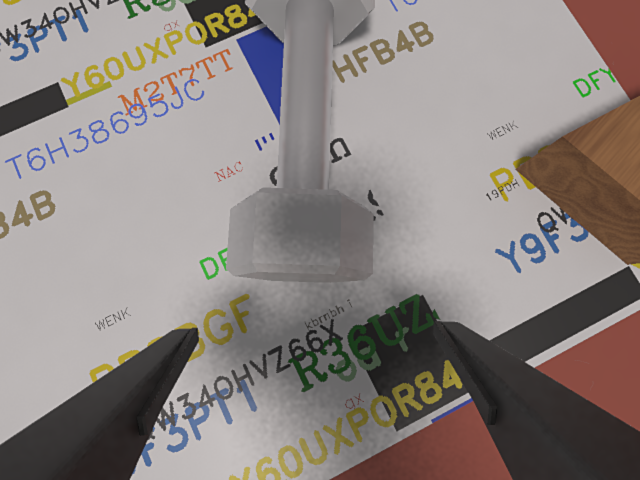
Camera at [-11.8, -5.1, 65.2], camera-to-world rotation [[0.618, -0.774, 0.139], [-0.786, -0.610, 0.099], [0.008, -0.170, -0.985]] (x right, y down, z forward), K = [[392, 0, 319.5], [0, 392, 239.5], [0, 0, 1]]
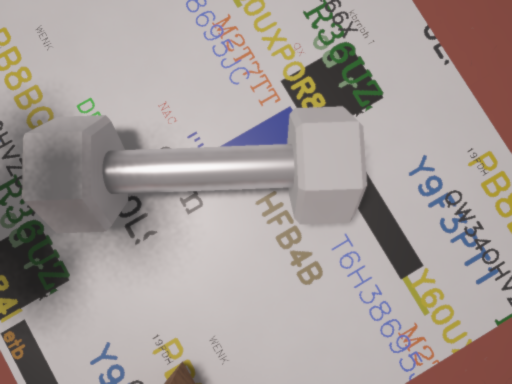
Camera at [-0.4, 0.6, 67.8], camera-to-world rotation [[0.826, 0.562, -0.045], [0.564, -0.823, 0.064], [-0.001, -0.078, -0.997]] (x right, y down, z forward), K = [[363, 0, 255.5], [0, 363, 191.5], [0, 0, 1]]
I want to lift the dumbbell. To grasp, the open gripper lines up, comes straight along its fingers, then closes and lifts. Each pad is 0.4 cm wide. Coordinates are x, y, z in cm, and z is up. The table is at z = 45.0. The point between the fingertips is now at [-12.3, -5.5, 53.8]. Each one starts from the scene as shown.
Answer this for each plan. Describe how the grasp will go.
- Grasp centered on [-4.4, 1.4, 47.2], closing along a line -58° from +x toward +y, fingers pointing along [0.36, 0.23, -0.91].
It's held firmly, and lifts cleanly.
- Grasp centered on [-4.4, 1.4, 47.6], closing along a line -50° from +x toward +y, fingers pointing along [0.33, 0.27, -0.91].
It's held firmly, and lifts cleanly.
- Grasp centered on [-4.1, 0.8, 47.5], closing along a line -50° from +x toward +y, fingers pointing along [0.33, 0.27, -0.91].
It's held firmly, and lifts cleanly.
